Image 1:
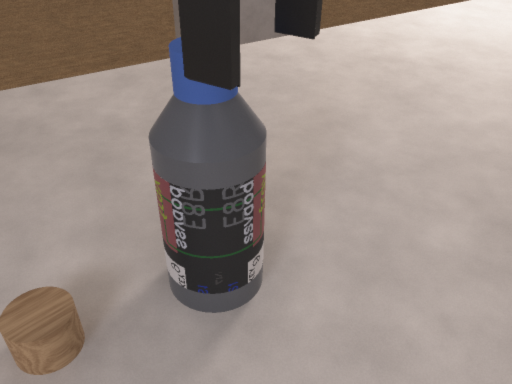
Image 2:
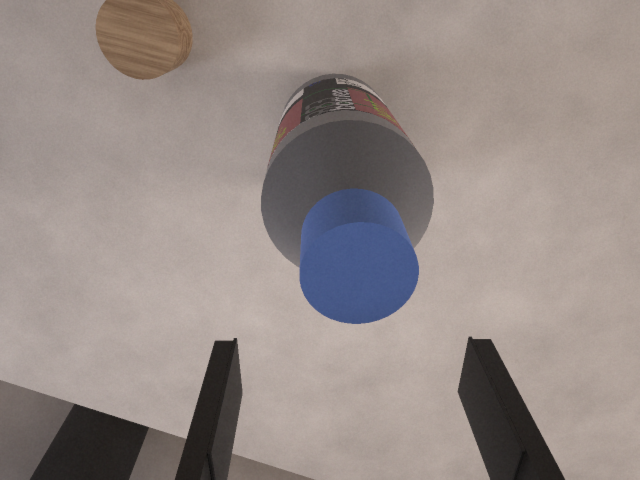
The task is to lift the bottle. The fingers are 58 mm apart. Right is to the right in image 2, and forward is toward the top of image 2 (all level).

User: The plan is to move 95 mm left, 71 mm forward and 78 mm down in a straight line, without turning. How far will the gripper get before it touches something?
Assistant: About 24 mm
